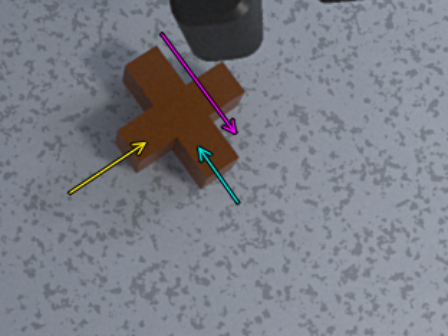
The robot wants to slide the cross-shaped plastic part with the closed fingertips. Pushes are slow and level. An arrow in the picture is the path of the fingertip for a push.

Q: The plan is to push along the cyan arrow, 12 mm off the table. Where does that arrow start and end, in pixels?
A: From (237, 202) to (199, 148)

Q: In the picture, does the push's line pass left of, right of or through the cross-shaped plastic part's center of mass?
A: Through it

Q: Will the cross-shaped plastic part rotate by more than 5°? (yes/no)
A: no
